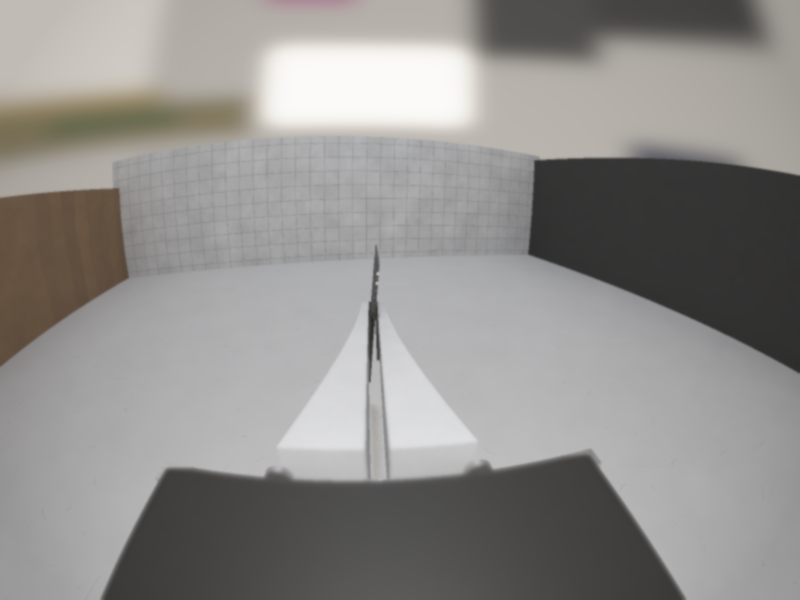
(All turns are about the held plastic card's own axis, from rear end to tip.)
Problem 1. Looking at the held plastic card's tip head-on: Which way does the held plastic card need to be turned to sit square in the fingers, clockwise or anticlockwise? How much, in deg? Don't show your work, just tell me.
5 degrees clockwise
